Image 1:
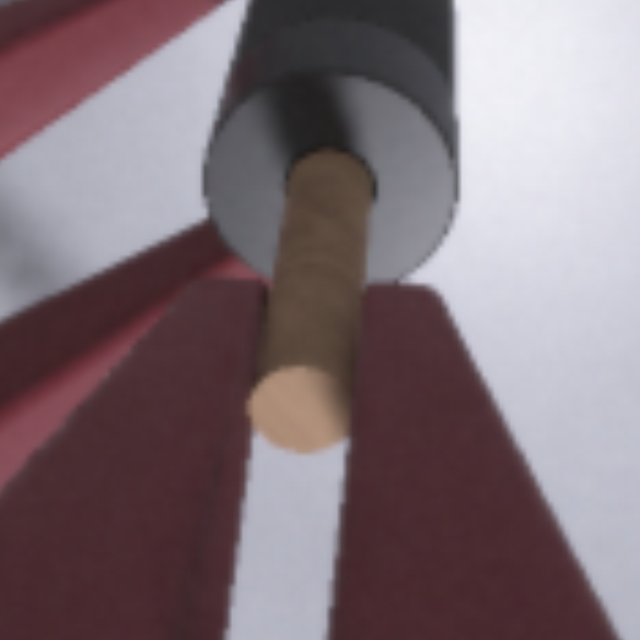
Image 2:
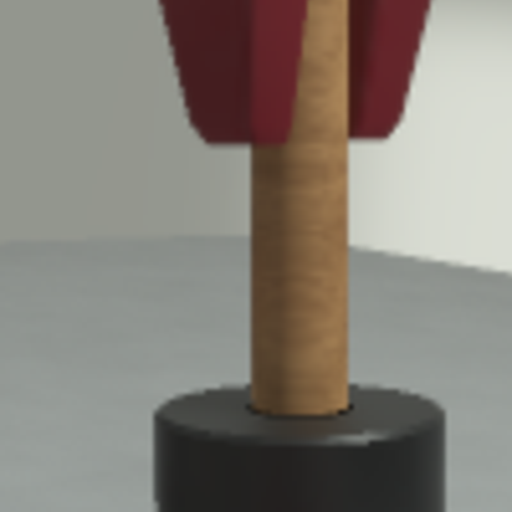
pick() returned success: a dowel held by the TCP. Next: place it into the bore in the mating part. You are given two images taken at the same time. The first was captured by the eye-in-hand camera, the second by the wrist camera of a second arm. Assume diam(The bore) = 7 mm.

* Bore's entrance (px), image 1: [330, 187]
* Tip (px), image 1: [330, 188]
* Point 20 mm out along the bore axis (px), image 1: [312, 326]
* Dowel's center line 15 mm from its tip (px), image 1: [317, 289]
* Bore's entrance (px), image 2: [299, 407]
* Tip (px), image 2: [299, 405]
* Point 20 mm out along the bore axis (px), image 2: [299, 99]
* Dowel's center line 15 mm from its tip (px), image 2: [299, 174]
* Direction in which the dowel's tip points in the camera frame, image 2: [0.00, 0.99, 0.12]
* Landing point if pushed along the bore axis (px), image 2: [299, 407]
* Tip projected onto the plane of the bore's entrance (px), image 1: [330, 187]
